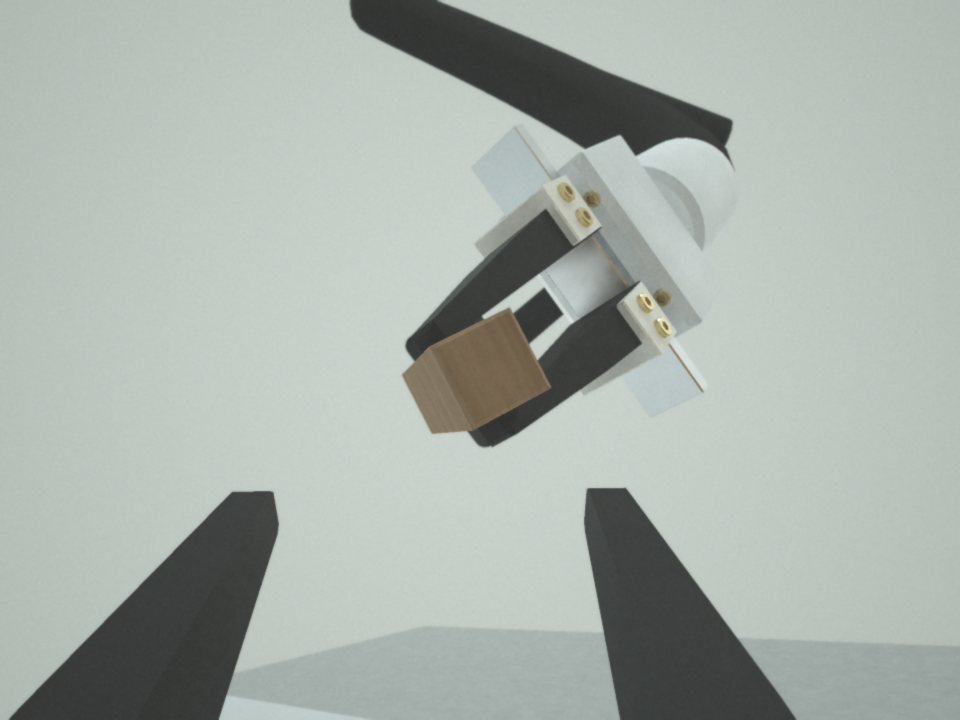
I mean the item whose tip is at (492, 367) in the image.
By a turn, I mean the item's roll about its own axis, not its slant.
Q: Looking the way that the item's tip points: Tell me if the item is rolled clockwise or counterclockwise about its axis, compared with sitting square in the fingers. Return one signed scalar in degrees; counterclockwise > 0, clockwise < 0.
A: +9.6
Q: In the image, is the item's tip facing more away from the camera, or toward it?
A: Toward
